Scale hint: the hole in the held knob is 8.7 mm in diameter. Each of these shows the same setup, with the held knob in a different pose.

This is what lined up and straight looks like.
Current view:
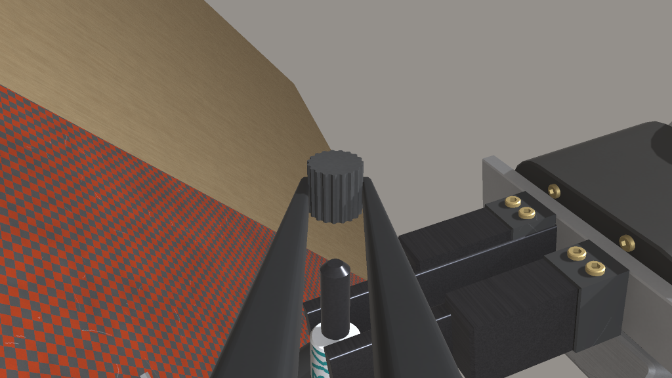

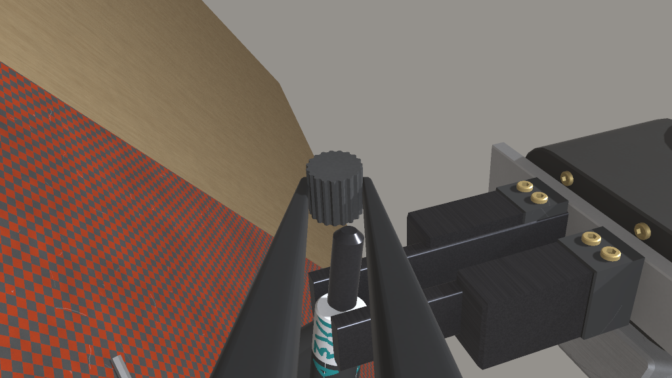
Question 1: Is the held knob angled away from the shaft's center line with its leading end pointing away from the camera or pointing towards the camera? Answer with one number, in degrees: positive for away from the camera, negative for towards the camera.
8
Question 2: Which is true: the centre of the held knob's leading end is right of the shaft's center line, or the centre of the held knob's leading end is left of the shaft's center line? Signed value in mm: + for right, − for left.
-3.9
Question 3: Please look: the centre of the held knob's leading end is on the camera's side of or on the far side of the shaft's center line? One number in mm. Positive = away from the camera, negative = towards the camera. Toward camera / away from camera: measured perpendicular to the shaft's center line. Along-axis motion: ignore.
0.7
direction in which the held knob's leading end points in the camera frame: [0.04, 0.81, 0.59]

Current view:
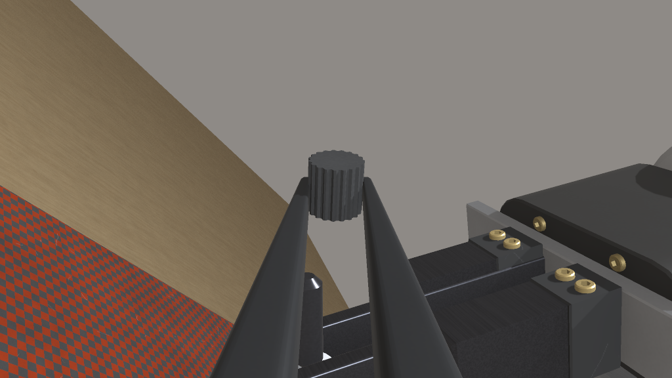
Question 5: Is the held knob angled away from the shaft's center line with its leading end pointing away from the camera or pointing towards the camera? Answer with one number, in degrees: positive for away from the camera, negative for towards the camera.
7
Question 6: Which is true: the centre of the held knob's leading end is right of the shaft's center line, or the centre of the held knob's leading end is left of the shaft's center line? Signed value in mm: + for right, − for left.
7.4
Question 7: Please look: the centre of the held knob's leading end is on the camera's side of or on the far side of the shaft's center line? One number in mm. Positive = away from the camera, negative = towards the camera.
6.4
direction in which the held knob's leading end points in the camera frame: [-0.04, 0.91, 0.41]
